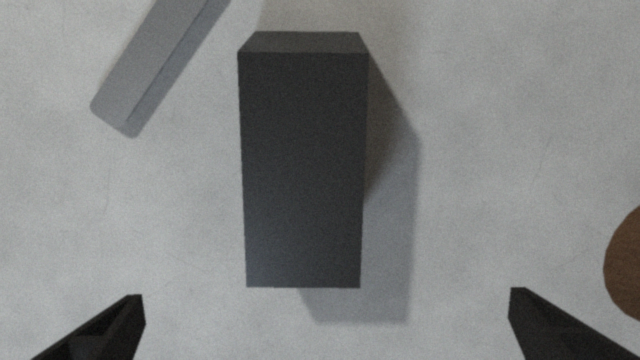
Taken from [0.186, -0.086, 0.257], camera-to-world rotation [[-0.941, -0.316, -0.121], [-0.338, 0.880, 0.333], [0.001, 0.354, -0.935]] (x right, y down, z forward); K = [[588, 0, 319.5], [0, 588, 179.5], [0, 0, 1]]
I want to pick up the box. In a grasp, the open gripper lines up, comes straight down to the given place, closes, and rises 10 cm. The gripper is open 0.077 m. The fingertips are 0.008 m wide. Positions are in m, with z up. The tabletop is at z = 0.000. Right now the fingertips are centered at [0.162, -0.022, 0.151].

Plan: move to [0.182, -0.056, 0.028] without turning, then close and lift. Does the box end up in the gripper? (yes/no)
yes
